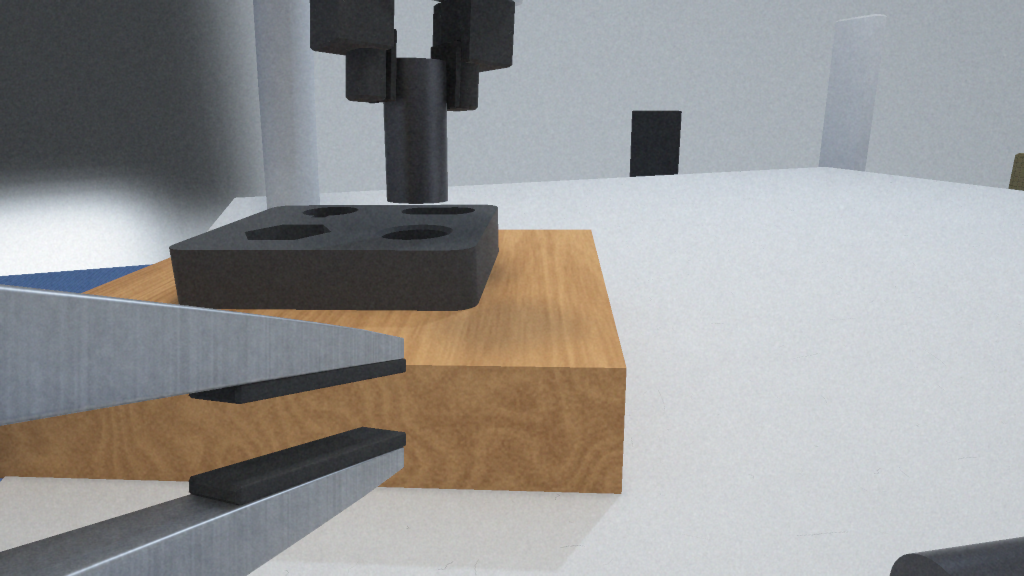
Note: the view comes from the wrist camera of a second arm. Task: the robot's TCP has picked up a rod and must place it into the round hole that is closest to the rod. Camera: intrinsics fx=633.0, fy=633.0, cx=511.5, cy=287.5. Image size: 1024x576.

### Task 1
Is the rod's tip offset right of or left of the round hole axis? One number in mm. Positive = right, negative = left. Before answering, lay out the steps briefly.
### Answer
Tip at (417, 200), round hole at (415, 231)
Gap along the axis ≈ 15.8 mm
Pushed straight in, it lands at (419, 236)
Its miss has a component of 4.4 px right
Scale that way ≈ 2.27 px/mm
Offset = 4.4 / 2.27 = 1.9 mm
So: 1.9
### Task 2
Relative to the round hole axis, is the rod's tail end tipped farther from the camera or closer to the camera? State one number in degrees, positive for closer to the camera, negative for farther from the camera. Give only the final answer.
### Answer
-2
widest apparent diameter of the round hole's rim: 68 px
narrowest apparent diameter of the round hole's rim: 13 px
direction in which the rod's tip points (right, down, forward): [-0.01, 0.97, 0.24]
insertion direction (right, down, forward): [0.01, 0.96, 0.28]
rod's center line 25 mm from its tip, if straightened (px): (414, 141)
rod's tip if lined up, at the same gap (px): (413, 197)
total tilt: 3°
